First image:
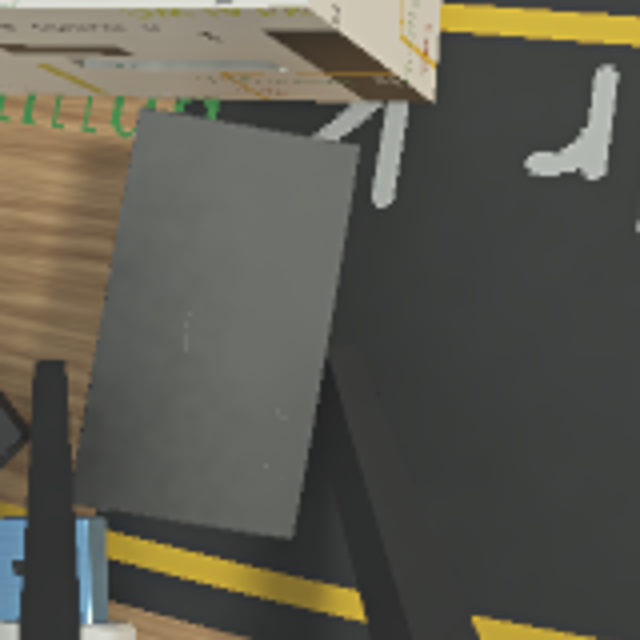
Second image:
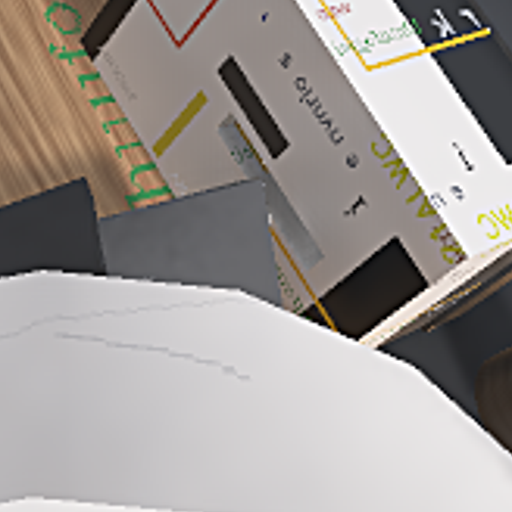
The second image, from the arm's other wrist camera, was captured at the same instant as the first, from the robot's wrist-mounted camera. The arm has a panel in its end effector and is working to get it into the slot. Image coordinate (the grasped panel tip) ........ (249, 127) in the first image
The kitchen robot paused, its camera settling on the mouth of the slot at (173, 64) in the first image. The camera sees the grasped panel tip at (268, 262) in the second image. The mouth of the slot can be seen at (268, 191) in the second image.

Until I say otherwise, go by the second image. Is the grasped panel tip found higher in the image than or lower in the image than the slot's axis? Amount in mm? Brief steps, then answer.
Tip at (268, 262), slot at (268, 191)
Gap along the axis ≈ 6.2 mm
Pushed straight in, it lands at (301, 249)
Its miss has a component of 65.9 px toward the bottom of the picture
Scale that way ≈ 7.5 px/mm
Offset = 65.9 / 7.5 = 8.8 mm
Final answer: lower, 8.8 mm
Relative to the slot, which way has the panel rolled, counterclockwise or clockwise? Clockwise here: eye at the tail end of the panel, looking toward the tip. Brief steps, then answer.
Across its tip, its midline runs from (254, 178) to (282, 344)
Matched to the slot, that would run from (229, 190) to (309, 336)
So it's rolled about 30° clockwise
Final answer: clockwise
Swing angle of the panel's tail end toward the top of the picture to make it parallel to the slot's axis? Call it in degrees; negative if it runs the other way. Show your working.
Tip at (268, 262)
10 mm back along its center line: (210, 280)
If it were straight, that would be at (213, 285)
The difference has a component of 5.2 px toward the top of the picture
At about 7.93 px/mm, that's 5.2 / 7.93 = 0.7 mm
Its tail end leans asin(0.7 / 10) = 4° that way, so its tip points toward the bottom of the picture
Final answer: -4
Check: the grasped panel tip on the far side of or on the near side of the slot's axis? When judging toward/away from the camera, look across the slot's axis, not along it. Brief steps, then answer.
The second image: tip at (268, 262), slot at (268, 191)
The first image: tip at (249, 127), slot at (173, 64)
Let g be the gap along the axis, d the offset away from the second image's camera, and s the offset downward in the second image
s ≈ 8.8 mm
In the second image it looks 3.2 mm out along the axis: 0.73 g + 0.68 d - 0.02 s = 3.2
In the first image it looks 5.3 mm out along the axis: 0.98 g + 0.2 d - 0.04 s = 5.3
Solving: g = 6.1 mm, d = -1.6 mm
Final answer: near side
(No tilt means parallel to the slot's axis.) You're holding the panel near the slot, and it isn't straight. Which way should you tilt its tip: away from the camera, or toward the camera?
away
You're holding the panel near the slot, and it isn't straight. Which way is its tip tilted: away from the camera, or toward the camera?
toward
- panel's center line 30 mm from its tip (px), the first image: (197, 423)
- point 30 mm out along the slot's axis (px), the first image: (138, 355)
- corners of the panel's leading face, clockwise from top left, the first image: (140, 105), (359, 144), (354, 147), (138, 109)
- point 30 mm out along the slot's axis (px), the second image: (96, 254)
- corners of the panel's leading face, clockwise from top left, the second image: (246, 179), (262, 178), (290, 345), (274, 343)
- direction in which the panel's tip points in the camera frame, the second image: [0.81, -0.23, 0.54]
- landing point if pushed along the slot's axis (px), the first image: (255, 67)
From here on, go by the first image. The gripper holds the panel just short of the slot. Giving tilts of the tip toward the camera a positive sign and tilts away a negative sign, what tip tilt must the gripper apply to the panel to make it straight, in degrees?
-3°
